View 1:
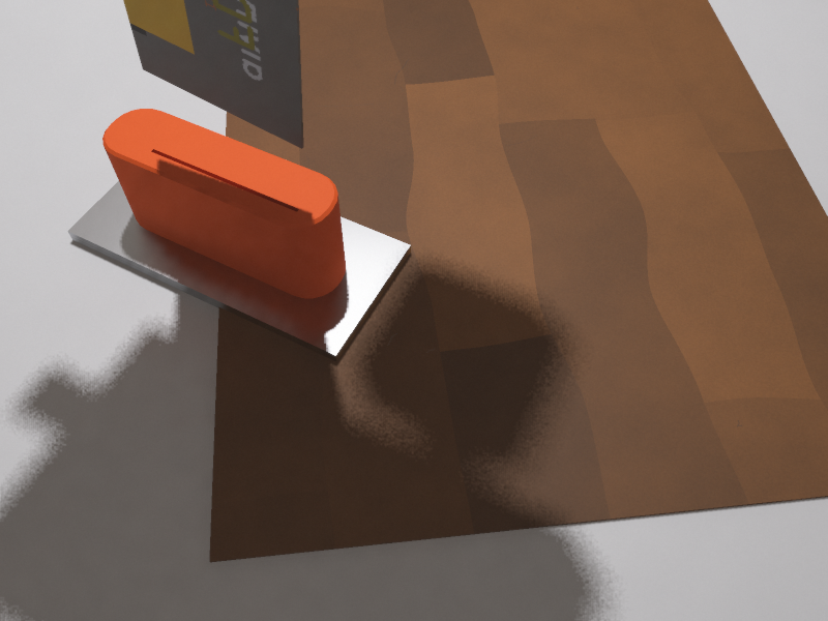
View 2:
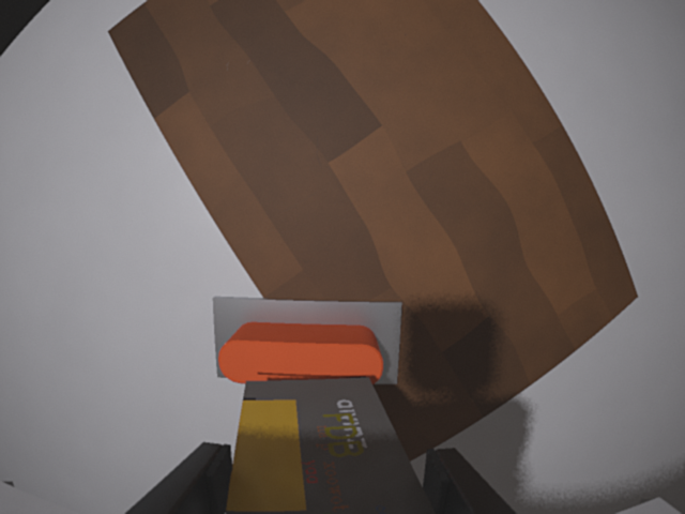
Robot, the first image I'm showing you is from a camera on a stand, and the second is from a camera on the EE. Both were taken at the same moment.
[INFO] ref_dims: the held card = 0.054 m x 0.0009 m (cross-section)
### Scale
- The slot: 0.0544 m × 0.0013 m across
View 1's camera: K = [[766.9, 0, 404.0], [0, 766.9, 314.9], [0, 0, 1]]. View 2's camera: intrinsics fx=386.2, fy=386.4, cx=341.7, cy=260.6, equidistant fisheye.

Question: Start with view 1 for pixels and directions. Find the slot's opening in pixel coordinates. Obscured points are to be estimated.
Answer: [222, 179]

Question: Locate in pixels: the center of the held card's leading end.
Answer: [222, 108]

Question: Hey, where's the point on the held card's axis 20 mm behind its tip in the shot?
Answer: [213, 55]

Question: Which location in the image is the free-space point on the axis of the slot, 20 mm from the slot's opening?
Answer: [208, 129]

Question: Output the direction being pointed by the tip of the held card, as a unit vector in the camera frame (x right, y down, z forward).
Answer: [-0.09, 0.46, 0.88]

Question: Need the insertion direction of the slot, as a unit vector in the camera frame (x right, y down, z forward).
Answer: [0.01, 0.56, 0.83]

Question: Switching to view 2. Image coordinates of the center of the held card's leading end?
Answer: [307, 380]

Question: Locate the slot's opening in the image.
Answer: [311, 375]

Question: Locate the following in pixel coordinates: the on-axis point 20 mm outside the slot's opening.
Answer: [308, 393]

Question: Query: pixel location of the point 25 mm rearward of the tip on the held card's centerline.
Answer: [312, 410]

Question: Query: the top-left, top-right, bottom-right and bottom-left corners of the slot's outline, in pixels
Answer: [259, 372], [364, 375], [364, 377], [259, 374]

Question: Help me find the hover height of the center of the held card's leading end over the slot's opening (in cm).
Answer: 2.2 cm

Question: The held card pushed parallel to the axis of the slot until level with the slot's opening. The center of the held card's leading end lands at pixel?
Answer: [311, 362]

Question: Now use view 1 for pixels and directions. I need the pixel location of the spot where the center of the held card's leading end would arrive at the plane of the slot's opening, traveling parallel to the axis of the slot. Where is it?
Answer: [236, 164]

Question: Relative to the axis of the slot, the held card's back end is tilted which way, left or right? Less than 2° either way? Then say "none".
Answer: right

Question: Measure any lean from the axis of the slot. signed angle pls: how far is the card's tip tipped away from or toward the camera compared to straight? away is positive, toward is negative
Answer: +8°

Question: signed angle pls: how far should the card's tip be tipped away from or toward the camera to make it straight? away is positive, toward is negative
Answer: -8°

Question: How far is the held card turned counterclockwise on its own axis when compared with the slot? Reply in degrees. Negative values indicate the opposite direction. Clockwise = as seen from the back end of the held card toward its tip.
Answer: 0

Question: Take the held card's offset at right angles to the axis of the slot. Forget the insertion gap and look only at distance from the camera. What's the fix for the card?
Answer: Move it toward the camera.

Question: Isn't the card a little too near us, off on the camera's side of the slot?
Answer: No

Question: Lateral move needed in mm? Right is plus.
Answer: -5 mm

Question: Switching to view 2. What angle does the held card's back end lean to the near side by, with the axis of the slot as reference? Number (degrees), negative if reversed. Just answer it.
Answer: -2

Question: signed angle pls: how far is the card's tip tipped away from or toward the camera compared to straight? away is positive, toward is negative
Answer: -2°
